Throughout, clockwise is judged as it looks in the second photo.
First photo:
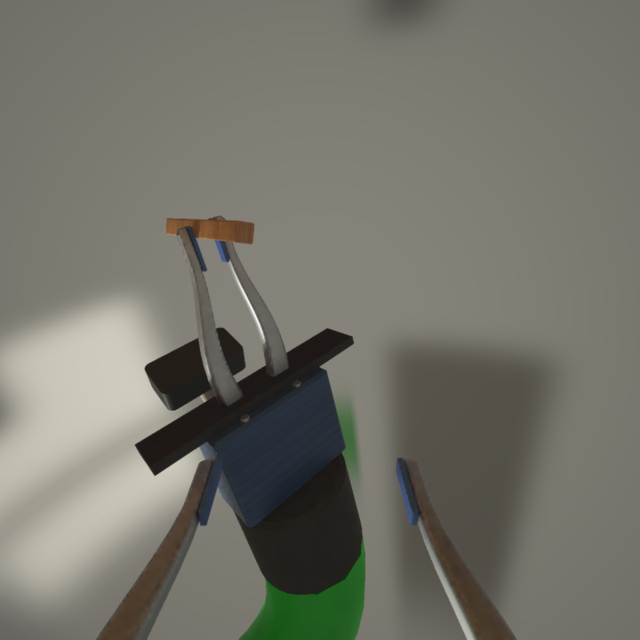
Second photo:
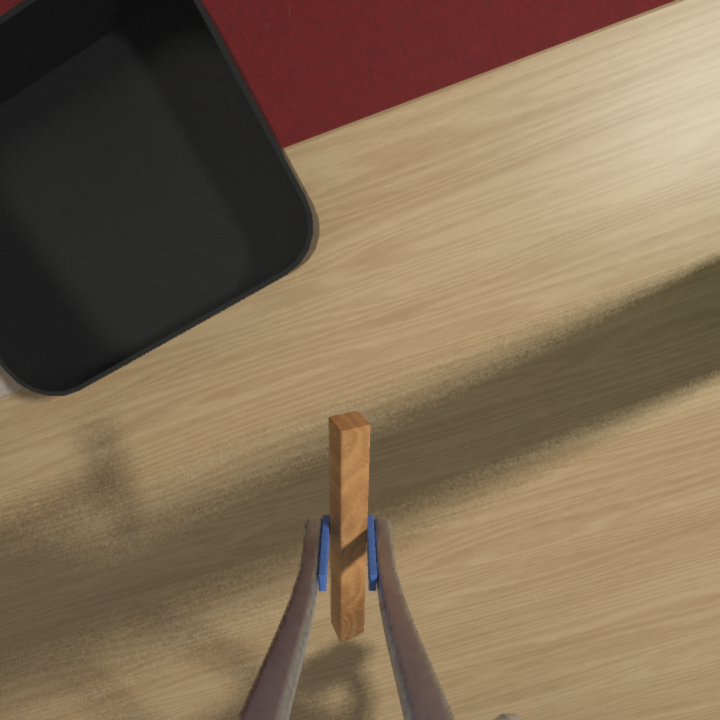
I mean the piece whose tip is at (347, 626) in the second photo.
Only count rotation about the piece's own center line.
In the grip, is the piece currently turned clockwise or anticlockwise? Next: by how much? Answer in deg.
Anticlockwise, 25°

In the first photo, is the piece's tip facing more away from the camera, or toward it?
Toward
